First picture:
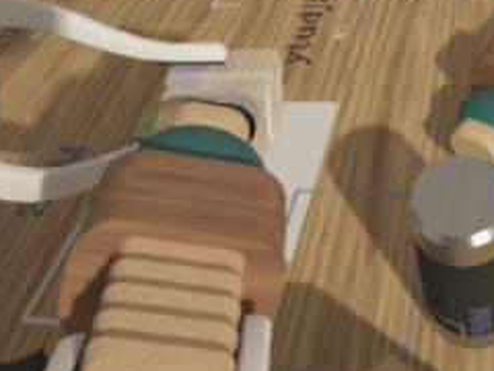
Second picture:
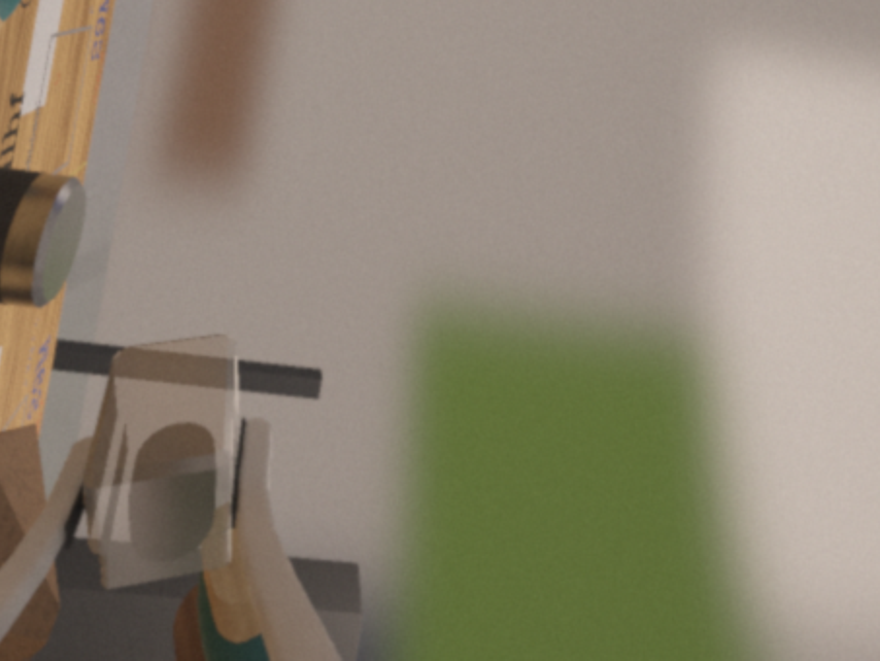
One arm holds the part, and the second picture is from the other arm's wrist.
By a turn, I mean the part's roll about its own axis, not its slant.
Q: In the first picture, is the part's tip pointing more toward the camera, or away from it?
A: Away
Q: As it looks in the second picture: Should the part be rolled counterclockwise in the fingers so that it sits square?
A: No
